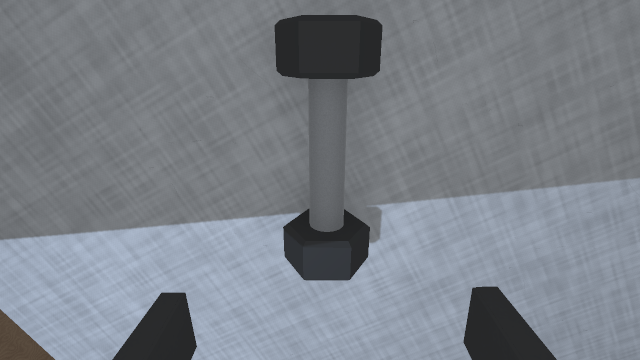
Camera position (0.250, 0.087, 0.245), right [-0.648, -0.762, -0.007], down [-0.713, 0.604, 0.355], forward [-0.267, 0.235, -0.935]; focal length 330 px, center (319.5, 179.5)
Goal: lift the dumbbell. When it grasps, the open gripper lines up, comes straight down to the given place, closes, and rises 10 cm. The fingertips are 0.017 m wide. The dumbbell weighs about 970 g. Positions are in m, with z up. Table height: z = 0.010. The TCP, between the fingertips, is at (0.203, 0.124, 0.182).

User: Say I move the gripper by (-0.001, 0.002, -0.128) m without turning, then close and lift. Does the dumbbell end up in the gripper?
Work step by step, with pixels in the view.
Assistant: Open fingertips: (267, 164) and (378, 161)
Their height above the table: 0.044 m
Way in: clear.
Between the pads: nothing. They close 0.005 m short of it.
Answer: No
